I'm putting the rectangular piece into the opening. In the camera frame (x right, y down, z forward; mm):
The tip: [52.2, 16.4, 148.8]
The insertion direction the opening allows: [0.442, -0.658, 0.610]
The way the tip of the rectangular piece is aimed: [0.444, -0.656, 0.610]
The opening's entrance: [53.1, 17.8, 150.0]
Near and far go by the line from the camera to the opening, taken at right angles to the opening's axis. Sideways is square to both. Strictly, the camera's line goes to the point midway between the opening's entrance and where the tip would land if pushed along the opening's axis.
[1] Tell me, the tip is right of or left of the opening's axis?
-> left
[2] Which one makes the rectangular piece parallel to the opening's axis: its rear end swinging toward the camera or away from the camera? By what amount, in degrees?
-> 0 deg
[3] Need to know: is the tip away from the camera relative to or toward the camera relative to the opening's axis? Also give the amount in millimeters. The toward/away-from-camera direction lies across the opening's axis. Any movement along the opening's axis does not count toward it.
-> toward, 1.8 mm
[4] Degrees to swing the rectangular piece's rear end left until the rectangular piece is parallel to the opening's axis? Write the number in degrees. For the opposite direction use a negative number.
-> 0
